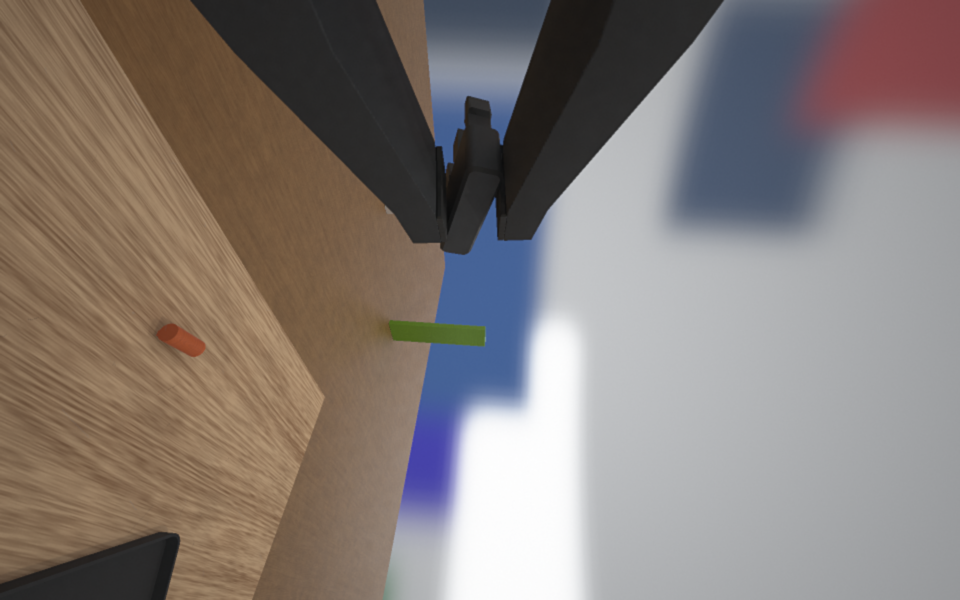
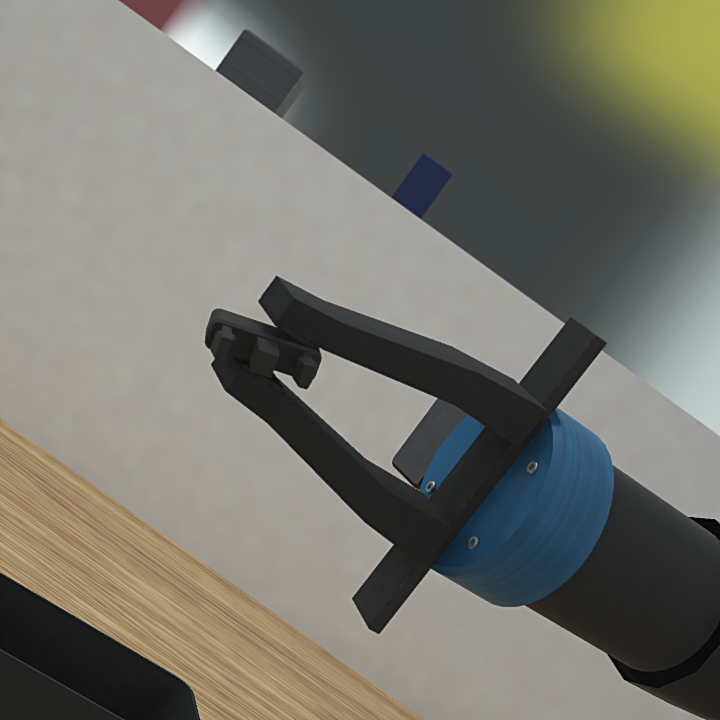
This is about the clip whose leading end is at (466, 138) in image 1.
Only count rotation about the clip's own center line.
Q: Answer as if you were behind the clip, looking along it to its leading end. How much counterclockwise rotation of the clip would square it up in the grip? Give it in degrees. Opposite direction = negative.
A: 17
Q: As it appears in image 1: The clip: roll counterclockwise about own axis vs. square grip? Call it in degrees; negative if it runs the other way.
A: -17
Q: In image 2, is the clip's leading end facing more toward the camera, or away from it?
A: toward
